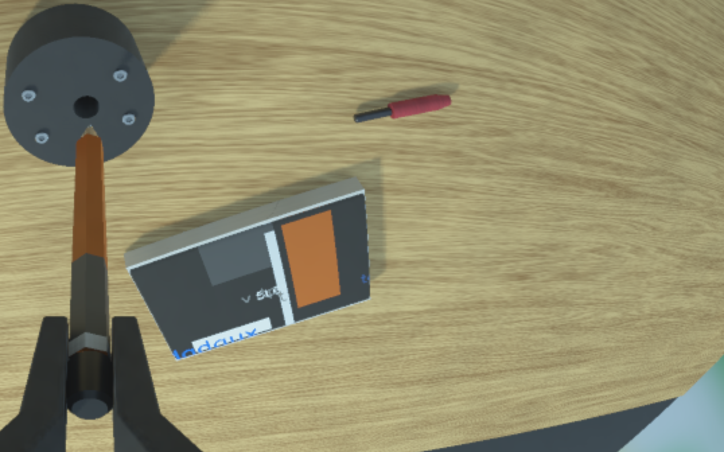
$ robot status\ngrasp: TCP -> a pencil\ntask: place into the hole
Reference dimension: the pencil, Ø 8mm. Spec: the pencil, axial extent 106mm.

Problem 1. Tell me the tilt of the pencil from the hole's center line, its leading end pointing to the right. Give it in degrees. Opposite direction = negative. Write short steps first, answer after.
Leading end at (89, 125)
50 mm back along its center line: (89, 216)
If it were straight, that would be at (107, 228)
The difference has a component of 15.0 px to the left
At about 4.2 px/mm, that's 15.0 / 4.2 = 3.6 mm
Its rear end leans asin(3.6 / 50) = 4° that way, so its leading end points to the right
So: 4

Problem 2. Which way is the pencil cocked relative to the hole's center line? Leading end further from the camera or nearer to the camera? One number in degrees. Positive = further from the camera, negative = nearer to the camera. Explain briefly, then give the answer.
If it were straight, the pencil would be seen about 30° from end-on
It's seen about 25° from end-on
Its rear end leans 30 - 25 = 5° nearer to the camera, so its leading end points further from the camera
So: 5
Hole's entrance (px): (86, 107)
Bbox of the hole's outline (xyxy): [73, 95, 99, 118]
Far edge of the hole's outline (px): (88, 118)
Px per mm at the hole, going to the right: 3.1
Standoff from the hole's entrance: 12.5 mm
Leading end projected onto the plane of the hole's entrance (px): (86, 107)
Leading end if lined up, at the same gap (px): (89, 125)
